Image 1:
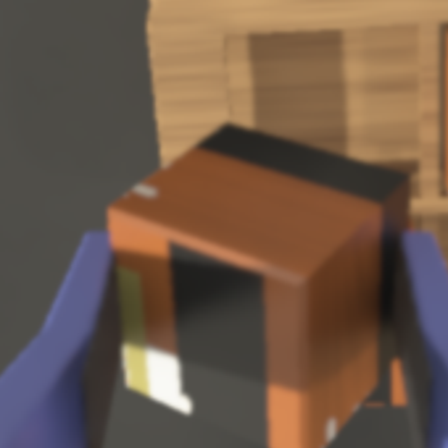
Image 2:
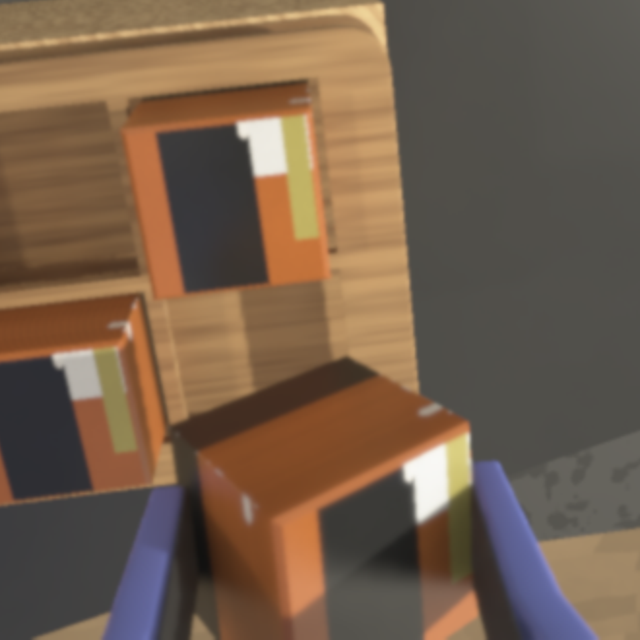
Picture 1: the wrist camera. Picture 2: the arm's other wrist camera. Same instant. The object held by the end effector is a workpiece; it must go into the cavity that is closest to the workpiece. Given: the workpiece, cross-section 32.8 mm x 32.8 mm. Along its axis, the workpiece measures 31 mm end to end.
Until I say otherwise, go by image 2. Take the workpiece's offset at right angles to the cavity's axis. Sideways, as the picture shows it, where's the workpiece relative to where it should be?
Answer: Too far right

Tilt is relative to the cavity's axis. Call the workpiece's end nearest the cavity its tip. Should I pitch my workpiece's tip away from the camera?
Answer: No.

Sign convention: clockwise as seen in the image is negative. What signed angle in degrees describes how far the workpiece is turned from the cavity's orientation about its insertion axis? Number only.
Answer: -3

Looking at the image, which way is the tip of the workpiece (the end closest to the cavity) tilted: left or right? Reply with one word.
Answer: left

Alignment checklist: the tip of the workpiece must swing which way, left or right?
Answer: right

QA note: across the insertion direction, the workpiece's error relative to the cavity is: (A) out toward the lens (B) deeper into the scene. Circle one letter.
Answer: A
